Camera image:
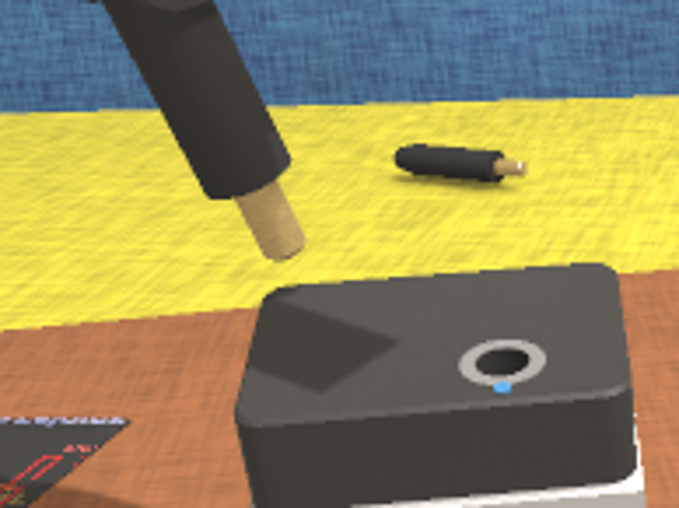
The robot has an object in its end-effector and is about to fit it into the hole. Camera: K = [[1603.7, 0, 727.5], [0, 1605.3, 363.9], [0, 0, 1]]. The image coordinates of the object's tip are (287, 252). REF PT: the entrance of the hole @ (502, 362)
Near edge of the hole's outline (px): (506, 376)
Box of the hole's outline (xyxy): [475, 347, 530, 376]
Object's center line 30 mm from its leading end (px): (173, 30)
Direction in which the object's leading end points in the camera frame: [0.27, 0.78, 0.56]
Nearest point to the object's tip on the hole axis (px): (498, 321)
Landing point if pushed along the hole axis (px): (295, 290)

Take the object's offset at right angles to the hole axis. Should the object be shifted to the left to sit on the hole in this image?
No

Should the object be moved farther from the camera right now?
No

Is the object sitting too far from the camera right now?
Yes
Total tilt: 15°
